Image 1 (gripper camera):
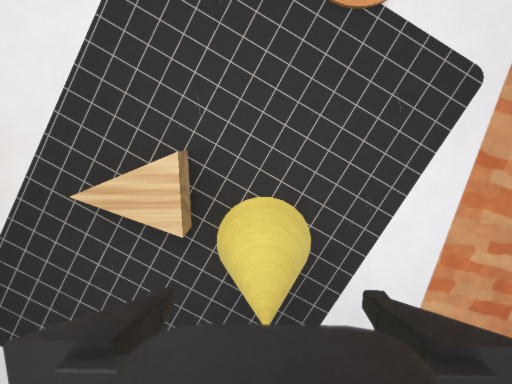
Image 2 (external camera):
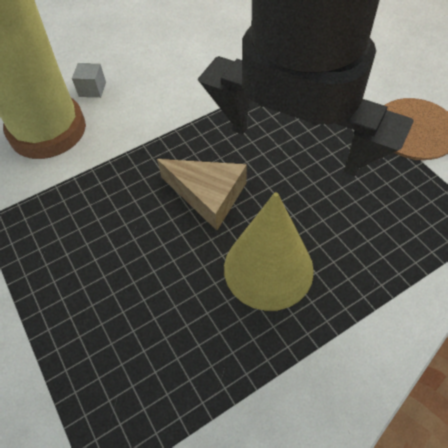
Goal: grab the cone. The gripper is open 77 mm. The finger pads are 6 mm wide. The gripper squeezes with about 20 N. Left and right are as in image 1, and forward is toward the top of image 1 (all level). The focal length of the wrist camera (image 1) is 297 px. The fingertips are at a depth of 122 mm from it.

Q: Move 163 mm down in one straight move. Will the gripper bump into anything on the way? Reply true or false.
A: true

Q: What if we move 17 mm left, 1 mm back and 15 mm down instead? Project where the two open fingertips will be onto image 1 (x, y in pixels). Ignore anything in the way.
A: (146, 282) and (313, 284)

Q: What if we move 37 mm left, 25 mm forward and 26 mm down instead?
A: (111, 220) and (269, 222)
